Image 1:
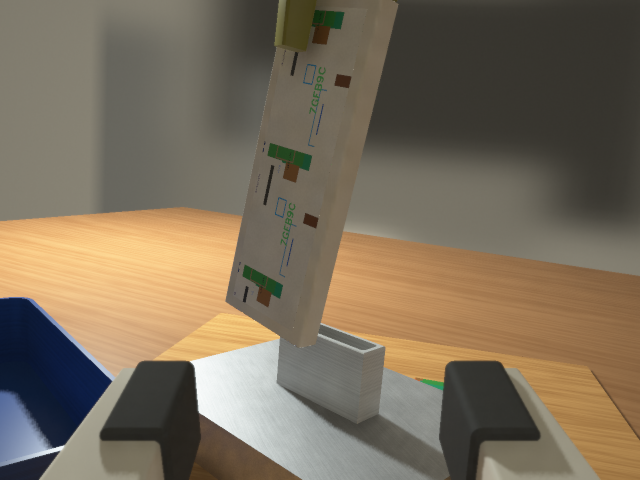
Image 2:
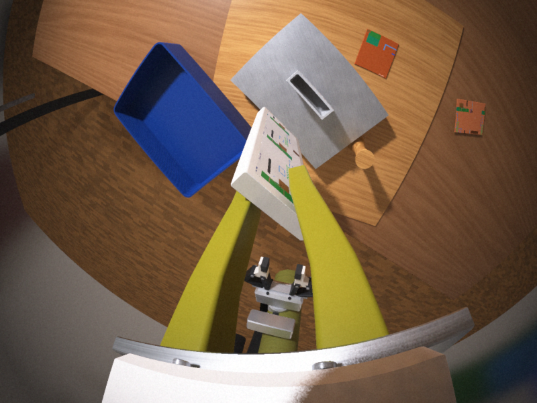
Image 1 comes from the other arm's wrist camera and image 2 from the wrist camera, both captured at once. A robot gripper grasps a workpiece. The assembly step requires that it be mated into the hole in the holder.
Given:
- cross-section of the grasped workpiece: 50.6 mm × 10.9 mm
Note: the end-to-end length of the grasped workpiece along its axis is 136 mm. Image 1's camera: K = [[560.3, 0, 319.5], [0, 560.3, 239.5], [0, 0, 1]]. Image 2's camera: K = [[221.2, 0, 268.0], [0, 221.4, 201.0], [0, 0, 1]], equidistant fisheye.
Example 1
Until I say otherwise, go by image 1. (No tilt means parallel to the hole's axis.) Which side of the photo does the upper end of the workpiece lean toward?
The right.

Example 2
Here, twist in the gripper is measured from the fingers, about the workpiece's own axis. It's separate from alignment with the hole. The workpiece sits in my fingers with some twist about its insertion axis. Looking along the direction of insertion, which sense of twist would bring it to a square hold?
Clockwise

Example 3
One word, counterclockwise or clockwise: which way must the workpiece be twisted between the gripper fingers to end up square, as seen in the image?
clockwise

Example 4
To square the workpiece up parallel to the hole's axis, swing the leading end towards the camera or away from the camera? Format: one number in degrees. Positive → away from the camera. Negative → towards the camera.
-3

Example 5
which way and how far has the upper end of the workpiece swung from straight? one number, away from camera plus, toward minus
-3°

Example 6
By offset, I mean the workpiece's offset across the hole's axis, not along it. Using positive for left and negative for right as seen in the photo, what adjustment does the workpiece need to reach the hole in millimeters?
-29.8 mm

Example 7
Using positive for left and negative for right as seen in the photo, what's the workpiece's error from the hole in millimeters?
+29.8 mm

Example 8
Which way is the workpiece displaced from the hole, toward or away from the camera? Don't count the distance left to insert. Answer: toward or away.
toward

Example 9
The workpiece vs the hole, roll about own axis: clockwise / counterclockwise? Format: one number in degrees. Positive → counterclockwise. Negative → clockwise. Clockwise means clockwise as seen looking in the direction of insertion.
1
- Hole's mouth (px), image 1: (331, 333)
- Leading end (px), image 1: (268, 321)
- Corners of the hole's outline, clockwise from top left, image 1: (287, 321), (303, 318), (378, 345), (363, 350)
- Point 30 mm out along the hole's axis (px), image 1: (336, 275)
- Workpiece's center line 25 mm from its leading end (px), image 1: (280, 268)
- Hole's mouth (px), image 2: (310, 95)
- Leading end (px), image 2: (278, 126)
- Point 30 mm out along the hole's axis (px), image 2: (310, 97)
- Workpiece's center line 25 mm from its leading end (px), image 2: (278, 134)
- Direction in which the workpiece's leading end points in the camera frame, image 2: [0.04, -0.59, 0.81]
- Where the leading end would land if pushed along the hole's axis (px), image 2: (280, 123)
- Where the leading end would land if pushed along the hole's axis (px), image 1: (265, 352)
